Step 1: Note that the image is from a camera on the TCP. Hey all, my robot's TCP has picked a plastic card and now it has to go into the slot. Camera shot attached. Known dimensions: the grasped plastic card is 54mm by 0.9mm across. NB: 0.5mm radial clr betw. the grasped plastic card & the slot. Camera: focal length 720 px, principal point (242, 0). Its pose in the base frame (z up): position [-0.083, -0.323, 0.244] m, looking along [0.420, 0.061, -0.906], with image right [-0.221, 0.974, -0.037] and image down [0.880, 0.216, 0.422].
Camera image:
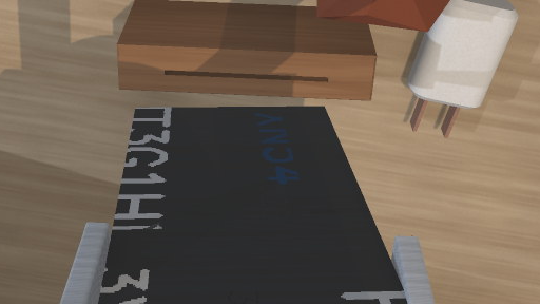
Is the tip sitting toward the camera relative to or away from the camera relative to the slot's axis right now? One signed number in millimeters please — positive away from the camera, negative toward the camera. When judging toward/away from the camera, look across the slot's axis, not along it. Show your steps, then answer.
Tip at (230, 107), slot at (246, 76)
Gap along the axis ≈ 34.7 mm
Pushed straight in, it lands at (236, 49)
Its miss has a component of 26.2 px toward the camera
Scale that way ≈ 2.62 px/mm
Offset = 26.2 / 2.62 = 10.0 mm
So: -10.0

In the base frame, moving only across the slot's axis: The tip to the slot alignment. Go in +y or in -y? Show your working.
Move right ≈ 4.0 mm, along [-0.15, 0.99, 0.00]
Move away from the camera ≈ 10.0 mm, along [0.99, 0.15, 0.00]
y: 4.0 × 0.99 + 10.0 × 0.15 = 5.5 mm
So: +y

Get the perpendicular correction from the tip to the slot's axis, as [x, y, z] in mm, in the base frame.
[9.3, 5.5, 0.0]

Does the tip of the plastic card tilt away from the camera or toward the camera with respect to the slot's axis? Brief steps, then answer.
If it were straight, the plastic card would be seen about 34° from end-on
It's seen about 24° from end-on
Its rear end leans 34 - 24 = 10° toward the camera, so its tip points away from the camera
So: away

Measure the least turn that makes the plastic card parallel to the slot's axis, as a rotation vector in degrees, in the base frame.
[4, 11, 0]

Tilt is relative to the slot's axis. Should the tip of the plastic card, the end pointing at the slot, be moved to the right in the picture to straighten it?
Yes

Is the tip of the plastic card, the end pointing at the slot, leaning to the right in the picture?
No

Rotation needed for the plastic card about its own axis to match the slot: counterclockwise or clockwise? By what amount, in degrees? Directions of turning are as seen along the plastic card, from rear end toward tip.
0 deg
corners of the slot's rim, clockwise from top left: (166, 70), (326, 77), (326, 82), (166, 74)
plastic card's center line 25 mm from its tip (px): (235, 148)
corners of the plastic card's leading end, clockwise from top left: (140, 107), (319, 105), (319, 108), (140, 110)
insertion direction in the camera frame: [0.04, -0.42, 0.91]
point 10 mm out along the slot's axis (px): (245, 92)
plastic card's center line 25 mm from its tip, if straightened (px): (225, 162)
